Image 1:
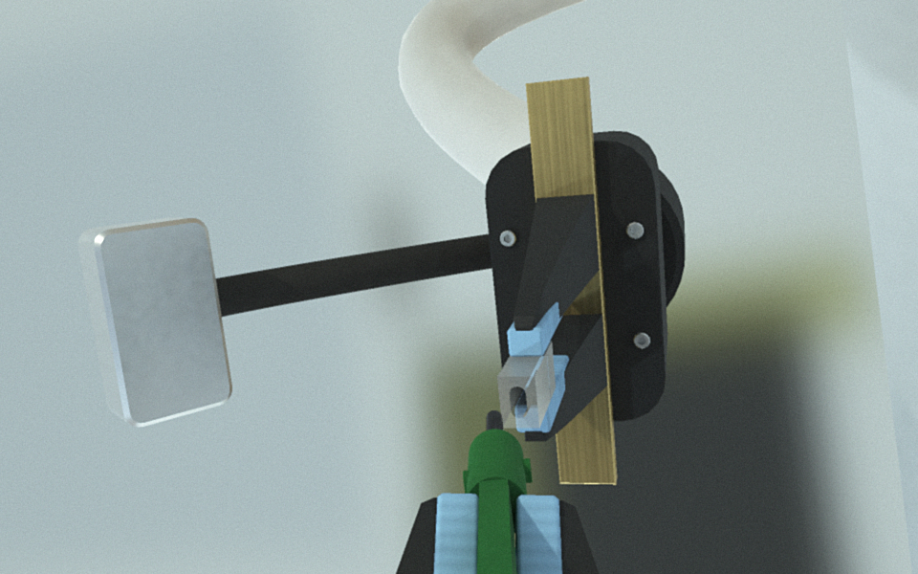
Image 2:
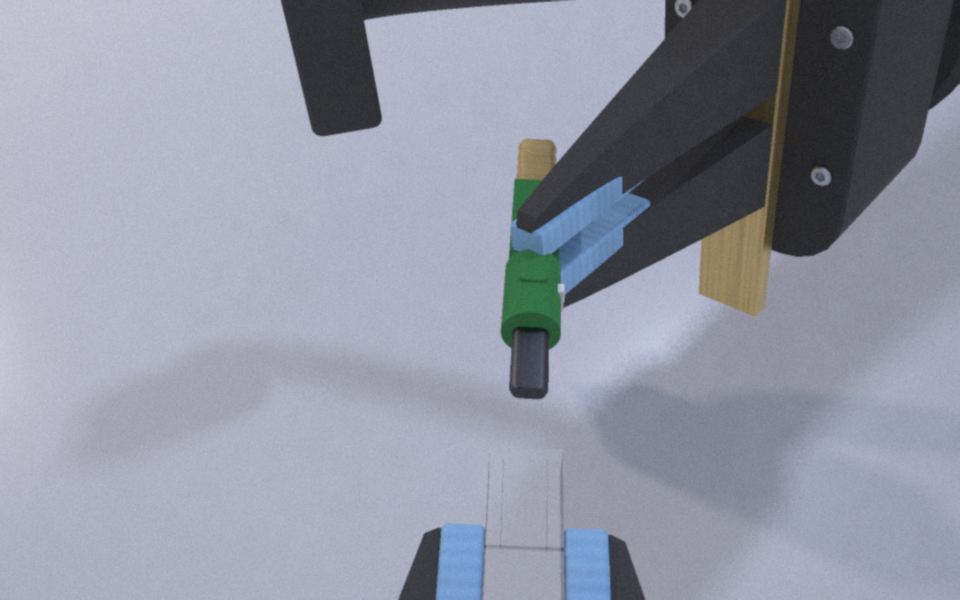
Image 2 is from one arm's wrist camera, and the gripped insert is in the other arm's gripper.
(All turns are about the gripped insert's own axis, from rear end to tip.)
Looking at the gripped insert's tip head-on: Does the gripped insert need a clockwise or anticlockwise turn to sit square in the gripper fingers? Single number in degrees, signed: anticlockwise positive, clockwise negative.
8
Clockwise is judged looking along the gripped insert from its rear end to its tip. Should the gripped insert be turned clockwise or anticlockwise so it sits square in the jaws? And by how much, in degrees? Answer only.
Clockwise, 8 degrees
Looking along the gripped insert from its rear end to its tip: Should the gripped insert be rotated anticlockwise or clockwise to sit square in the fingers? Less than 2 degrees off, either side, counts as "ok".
Clockwise
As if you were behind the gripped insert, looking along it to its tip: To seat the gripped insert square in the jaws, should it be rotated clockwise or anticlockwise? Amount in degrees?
Clockwise, 8 degrees
